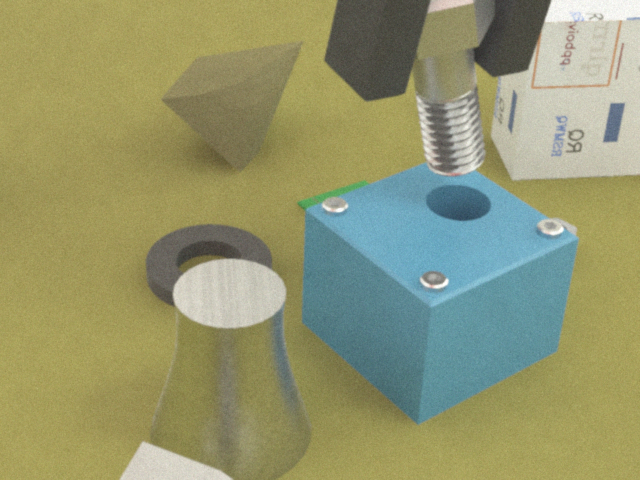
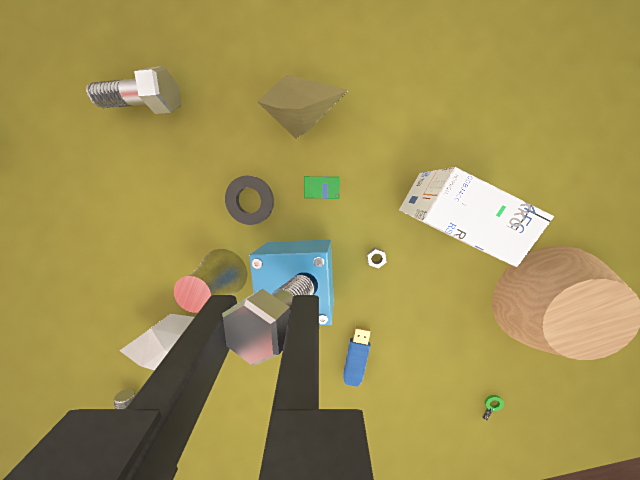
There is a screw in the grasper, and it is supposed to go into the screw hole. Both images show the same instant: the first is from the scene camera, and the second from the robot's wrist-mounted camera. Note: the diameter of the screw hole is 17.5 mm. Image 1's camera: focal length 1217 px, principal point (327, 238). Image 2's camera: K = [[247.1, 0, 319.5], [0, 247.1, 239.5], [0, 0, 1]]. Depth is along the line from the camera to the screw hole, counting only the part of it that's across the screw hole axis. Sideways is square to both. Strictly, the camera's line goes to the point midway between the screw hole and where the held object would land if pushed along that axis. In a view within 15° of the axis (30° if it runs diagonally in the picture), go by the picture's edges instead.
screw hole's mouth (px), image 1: (458, 202)
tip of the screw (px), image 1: (455, 159)
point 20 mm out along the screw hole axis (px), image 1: (466, 137)
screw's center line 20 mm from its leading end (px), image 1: (447, 97)
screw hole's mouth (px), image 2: (304, 285)
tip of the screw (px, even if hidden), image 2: (302, 287)
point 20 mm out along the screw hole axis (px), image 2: (299, 298)
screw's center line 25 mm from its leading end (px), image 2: (282, 304)
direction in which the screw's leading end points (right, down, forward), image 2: [0.33, -0.17, 0.93]
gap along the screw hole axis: 11.5 mm
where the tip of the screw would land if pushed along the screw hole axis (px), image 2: (305, 280)
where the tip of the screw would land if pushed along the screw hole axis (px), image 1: (451, 195)
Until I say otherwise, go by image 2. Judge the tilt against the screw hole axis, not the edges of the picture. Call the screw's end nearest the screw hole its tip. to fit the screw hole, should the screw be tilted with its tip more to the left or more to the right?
left
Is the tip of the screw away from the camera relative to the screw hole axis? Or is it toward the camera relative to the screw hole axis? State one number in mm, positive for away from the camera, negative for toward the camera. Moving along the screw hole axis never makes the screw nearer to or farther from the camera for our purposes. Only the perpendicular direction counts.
-3.3
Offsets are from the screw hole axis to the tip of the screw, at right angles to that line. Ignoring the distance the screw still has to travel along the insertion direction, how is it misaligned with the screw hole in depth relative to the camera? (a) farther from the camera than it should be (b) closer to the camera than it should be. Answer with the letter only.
b
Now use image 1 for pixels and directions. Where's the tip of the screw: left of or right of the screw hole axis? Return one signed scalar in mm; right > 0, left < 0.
-2.1
